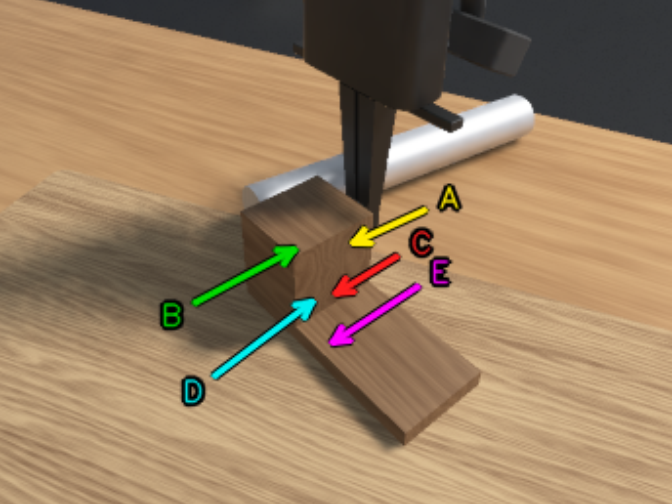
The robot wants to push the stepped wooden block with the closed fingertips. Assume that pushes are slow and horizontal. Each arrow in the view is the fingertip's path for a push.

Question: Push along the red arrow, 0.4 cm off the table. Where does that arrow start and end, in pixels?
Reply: From (396, 256) to (336, 293)

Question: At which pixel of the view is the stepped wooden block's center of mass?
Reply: (323, 276)

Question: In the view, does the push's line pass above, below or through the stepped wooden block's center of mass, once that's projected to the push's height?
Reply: Through it

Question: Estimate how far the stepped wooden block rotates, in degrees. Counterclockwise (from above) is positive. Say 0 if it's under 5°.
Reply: 0
